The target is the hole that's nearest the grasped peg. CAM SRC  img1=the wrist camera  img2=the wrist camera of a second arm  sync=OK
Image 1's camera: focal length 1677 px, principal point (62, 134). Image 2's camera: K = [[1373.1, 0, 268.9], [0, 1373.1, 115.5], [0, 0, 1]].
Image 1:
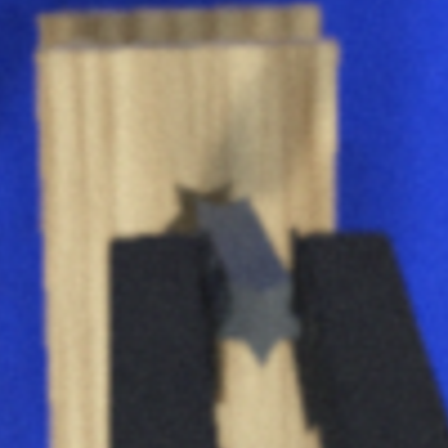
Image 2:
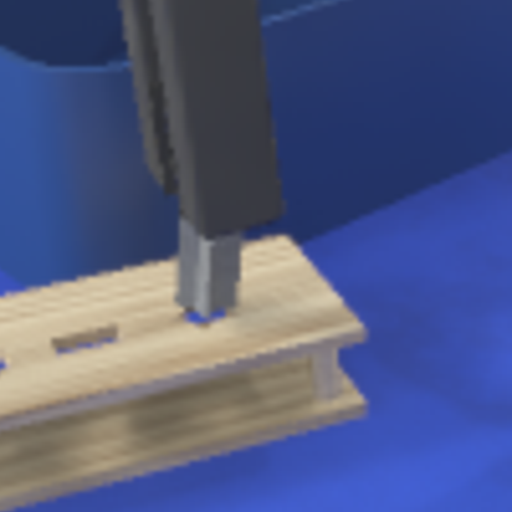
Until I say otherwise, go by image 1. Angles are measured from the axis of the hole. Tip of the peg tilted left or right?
Left
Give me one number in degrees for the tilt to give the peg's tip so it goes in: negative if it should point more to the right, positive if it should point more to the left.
-4°
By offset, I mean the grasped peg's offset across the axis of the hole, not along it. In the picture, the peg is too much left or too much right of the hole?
Too much right
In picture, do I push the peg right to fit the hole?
No
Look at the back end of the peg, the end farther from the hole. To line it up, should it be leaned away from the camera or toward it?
Away
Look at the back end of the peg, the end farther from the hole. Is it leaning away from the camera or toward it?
Toward it
